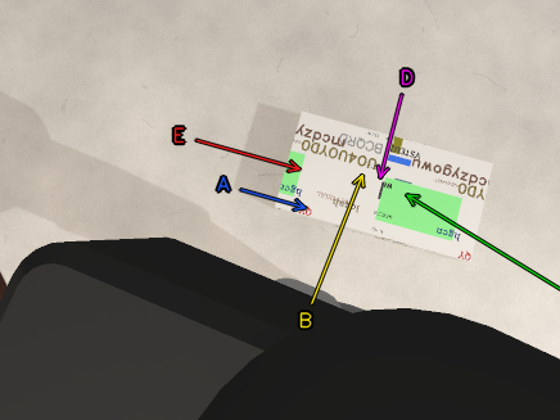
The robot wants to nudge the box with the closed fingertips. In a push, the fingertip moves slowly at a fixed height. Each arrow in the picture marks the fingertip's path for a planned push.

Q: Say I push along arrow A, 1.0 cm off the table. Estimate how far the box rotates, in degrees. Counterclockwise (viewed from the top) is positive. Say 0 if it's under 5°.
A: 9
